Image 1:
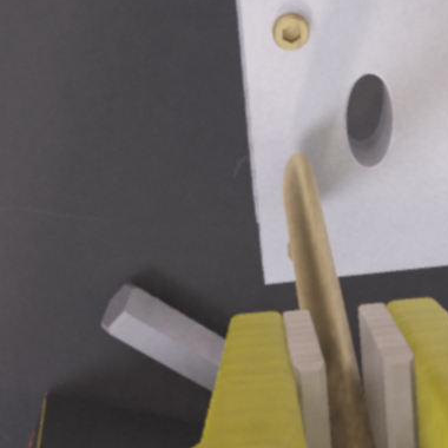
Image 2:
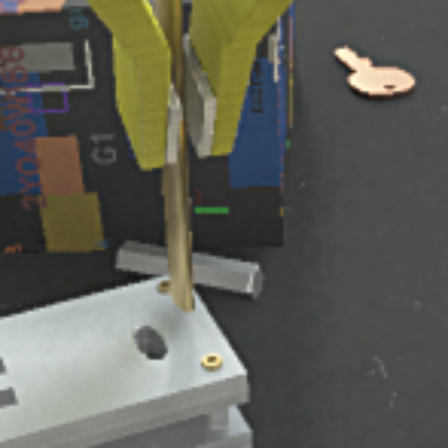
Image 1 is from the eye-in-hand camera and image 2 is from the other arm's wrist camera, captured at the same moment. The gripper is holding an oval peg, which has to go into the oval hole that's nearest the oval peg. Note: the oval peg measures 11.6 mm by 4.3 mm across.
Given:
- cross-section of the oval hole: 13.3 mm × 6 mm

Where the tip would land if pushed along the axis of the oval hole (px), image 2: (183, 314)
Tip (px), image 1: (299, 193)
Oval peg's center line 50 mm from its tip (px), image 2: (171, 93)
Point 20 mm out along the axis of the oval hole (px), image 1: (399, 208)
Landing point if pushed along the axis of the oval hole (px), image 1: (296, 176)

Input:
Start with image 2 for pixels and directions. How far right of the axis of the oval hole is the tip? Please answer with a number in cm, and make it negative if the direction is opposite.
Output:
0.78

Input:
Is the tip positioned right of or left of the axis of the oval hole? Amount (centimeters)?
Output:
Right, 0.78 cm
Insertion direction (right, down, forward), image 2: [0.01, 0.76, 0.64]

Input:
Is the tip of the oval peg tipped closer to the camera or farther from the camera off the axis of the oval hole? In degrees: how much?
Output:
Farther, 4.1 degrees

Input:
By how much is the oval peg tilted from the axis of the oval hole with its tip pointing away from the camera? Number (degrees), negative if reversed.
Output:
4.1
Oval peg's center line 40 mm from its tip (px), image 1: (337, 390)

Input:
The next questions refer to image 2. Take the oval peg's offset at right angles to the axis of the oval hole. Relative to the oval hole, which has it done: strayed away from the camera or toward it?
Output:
away

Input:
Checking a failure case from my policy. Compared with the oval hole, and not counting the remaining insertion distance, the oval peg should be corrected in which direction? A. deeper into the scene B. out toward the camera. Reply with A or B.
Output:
B
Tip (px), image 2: (182, 298)

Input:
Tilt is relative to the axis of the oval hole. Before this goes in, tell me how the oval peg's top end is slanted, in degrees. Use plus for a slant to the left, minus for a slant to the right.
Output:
-1.9°
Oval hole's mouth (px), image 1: (370, 123)
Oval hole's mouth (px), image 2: (150, 341)
